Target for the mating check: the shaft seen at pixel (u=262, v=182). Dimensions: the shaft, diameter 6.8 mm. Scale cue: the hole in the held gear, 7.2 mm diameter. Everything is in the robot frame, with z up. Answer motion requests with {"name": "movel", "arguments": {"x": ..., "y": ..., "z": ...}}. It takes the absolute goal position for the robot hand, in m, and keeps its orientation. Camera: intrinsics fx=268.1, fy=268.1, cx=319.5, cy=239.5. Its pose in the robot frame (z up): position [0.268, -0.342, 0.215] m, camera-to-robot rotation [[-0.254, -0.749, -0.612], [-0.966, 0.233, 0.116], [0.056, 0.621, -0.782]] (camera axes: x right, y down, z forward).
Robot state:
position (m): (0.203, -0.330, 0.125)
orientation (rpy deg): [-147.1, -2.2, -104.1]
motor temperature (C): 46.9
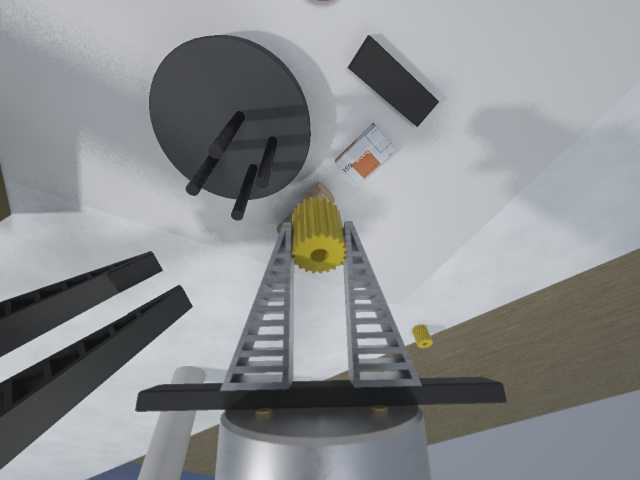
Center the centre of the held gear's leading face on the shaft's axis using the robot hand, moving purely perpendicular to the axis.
{"name": "movel", "arguments": {"x": 0.212, "y": -0.305, "z": 0.125}}
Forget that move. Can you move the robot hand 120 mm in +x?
{"name": "movel", "arguments": {"x": 0.323, "y": -0.330, "z": 0.125}}
